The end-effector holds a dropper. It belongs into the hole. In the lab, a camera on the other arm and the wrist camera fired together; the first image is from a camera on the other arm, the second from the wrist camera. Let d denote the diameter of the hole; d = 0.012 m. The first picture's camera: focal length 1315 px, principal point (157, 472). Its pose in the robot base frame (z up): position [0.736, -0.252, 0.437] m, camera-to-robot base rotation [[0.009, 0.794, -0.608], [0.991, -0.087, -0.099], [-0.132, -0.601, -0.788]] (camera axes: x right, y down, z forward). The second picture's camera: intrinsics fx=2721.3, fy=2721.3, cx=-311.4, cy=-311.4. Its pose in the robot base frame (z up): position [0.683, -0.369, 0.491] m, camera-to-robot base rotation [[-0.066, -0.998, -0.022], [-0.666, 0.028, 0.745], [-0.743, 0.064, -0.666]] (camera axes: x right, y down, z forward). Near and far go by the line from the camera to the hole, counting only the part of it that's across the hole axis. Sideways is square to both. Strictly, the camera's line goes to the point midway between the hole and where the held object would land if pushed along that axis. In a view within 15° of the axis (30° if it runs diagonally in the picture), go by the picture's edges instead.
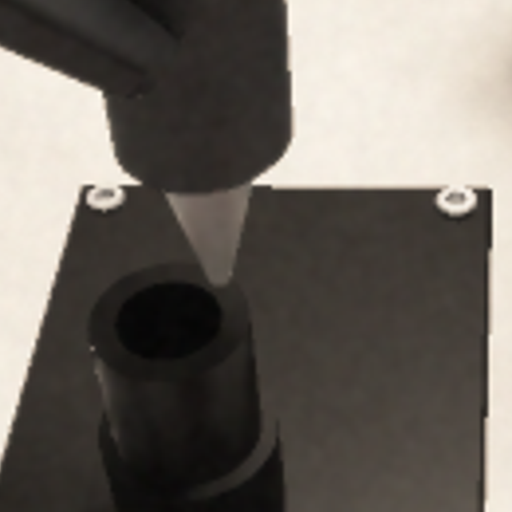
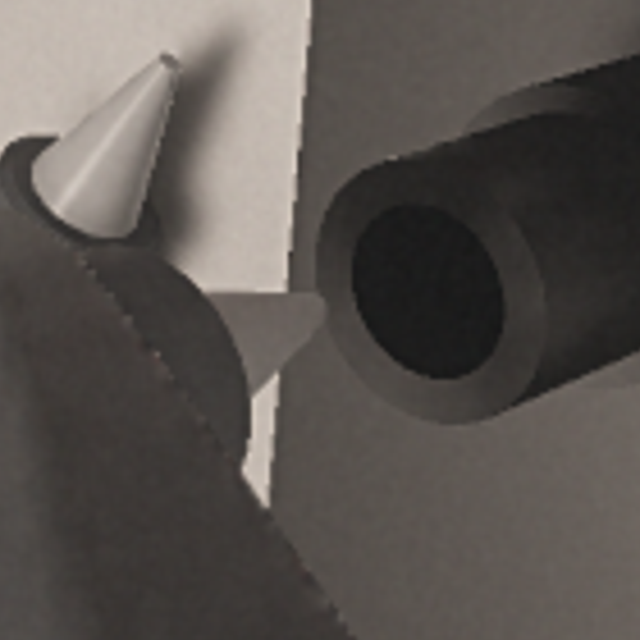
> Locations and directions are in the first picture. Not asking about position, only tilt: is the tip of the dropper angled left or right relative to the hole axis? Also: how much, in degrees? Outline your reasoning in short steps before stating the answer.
Tip at (219, 279)
30 mm back along its center line: (190, 33)
If it were straight, that would be at (188, 40)
The difference has a component of 2.9 px right
At about 11.1 px/mm, that's 2.9 / 11.1 = 0.3 mm
Its back end leans asin(0.3 / 30) = 1° that way, so its tip points left
So: 1° left

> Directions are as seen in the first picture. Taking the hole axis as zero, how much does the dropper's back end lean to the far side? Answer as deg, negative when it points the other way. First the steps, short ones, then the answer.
If it were straight, the dropper would be seen about 46° from end-on
It's seen about 48° from end-on
Its back end leans 48 - 46 = 2° to the far side, so its tip points to the near side
So: 2

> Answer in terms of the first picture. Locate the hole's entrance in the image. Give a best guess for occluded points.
(168, 320)

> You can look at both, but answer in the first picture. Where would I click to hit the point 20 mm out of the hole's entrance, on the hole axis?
(142, 179)

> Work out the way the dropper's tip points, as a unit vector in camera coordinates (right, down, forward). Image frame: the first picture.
[0.13, 0.63, 0.77]

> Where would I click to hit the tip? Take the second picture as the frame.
(313, 308)

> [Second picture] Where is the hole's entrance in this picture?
(426, 291)

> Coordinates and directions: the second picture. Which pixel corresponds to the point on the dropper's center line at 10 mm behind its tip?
(224, 346)

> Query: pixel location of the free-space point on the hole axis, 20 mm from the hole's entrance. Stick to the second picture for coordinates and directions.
(247, 358)

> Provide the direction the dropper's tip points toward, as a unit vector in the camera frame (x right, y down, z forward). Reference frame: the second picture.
[0.74, -0.10, 0.66]

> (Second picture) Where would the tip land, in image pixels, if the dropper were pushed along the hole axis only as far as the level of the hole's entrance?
(350, 295)

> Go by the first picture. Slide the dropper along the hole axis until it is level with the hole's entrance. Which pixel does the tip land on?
(223, 307)

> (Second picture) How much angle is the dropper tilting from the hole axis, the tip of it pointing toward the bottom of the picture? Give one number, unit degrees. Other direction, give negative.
-2
